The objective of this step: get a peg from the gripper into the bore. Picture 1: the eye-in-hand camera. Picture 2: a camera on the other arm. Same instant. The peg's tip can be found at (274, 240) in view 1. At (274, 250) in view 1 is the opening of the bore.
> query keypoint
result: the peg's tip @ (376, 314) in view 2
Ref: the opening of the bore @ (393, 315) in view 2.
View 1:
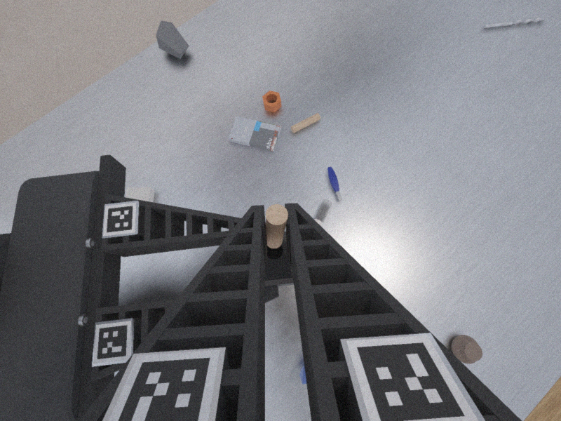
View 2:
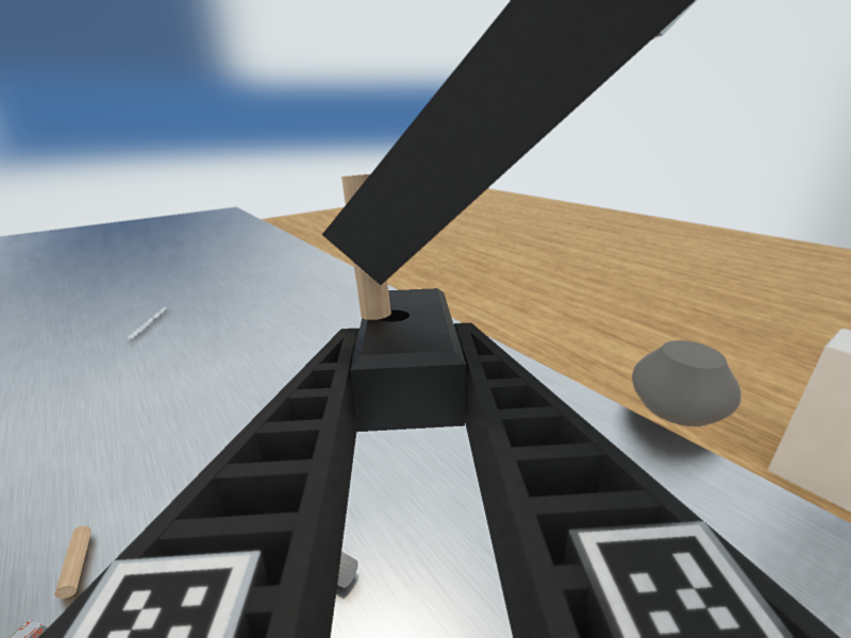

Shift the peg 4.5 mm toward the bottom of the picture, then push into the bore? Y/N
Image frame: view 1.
No. Swing the peg's tail end 3.2 deg toward the bottom of the picture, pivoting on its tip. Then make that move, and push it straight in.
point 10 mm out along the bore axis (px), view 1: (273, 246)
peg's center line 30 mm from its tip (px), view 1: (276, 218)
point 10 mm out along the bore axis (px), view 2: (391, 278)
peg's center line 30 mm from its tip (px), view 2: (360, 192)
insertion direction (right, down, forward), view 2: [0.03, 0.92, 0.38]
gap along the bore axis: 0.4 mm
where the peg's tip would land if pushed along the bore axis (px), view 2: (376, 315)
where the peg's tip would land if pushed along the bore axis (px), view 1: (274, 240)

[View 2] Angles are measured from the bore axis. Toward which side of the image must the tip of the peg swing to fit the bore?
Left
